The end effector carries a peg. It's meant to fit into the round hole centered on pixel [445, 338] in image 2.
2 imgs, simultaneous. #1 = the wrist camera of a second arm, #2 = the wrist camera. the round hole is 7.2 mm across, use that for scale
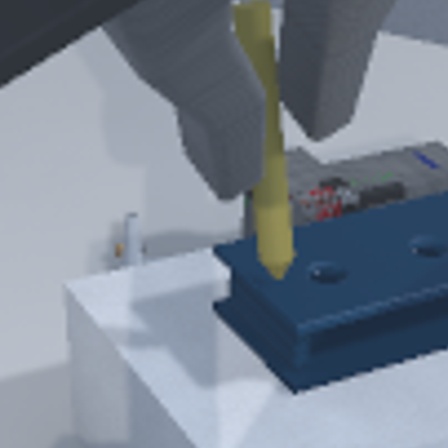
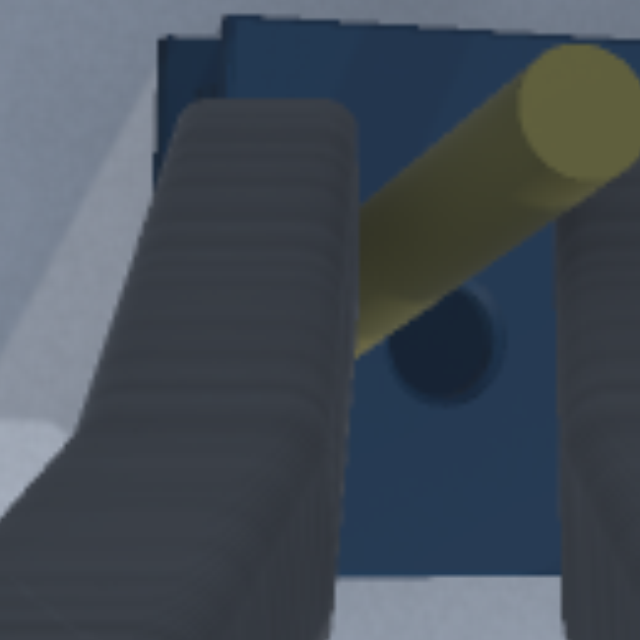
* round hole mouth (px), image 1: (326, 272)
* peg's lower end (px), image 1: (278, 277)
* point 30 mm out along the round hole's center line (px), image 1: (337, 131)
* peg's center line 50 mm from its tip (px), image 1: (252, 12)
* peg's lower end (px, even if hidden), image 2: (289, 336)
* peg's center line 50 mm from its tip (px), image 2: (574, 118)
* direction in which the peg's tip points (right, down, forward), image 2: [-0.34, 0.40, 0.85]
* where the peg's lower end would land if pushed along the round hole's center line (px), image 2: (279, 337)
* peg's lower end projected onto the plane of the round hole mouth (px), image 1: (278, 285)

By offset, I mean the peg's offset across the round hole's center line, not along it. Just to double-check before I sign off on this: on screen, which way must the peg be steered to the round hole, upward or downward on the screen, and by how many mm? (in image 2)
Downward, 0.7 mm

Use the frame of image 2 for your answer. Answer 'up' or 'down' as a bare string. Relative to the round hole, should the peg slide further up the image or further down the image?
down

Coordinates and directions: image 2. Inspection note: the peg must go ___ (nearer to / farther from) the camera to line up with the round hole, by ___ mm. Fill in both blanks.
Farther from, 11.1 mm

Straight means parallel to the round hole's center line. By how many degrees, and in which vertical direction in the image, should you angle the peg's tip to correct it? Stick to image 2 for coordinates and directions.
11° up

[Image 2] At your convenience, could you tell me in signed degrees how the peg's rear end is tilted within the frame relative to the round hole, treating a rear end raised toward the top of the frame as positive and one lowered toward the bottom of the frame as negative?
+11°

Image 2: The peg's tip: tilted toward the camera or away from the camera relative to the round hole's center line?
away
